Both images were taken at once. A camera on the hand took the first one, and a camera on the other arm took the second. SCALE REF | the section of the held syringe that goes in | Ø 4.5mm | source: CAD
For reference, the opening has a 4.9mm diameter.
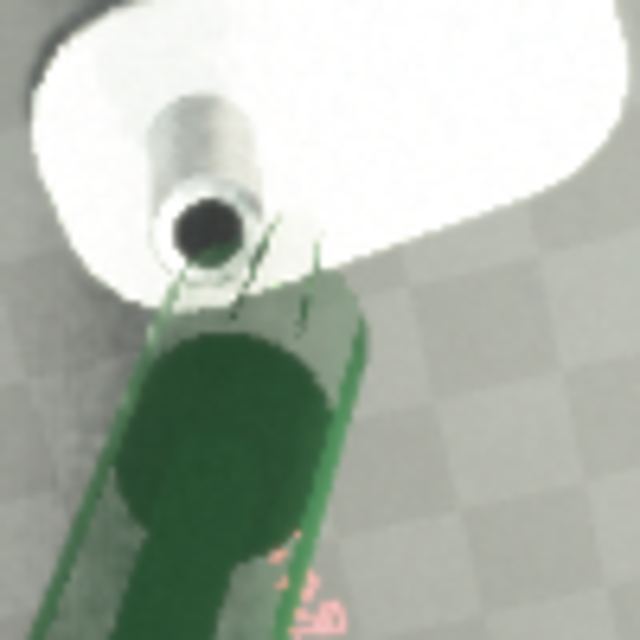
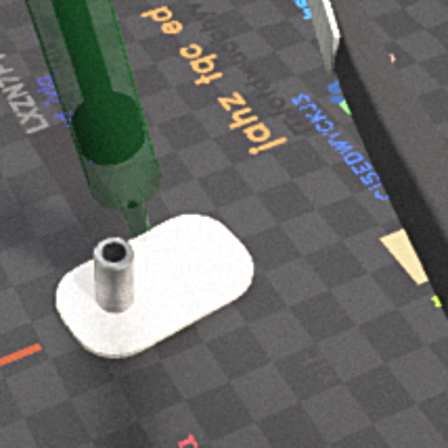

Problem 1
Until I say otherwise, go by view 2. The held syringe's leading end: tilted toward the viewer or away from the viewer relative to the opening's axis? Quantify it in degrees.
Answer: 1° away

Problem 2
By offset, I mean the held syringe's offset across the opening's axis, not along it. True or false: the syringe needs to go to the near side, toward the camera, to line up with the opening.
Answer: True

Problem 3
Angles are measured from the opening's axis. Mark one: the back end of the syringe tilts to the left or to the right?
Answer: left

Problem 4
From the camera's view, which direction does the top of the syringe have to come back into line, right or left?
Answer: Right
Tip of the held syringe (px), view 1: [296, 232]
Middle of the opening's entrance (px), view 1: [208, 233]
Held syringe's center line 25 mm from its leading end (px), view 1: [237, 409]
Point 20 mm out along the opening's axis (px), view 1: [219, 377]
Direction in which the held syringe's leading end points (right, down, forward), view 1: [0.19, -0.58, 0.79]
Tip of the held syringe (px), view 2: [141, 234]
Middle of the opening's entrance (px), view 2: [114, 252]
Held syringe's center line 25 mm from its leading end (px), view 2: [114, 146]
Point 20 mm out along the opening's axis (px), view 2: [112, 180]
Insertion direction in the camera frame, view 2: [0.04, 0.78, 0.63]
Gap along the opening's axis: 0.2 cm
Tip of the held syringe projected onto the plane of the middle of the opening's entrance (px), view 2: [141, 243]
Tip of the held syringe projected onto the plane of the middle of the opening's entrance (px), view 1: [295, 216]
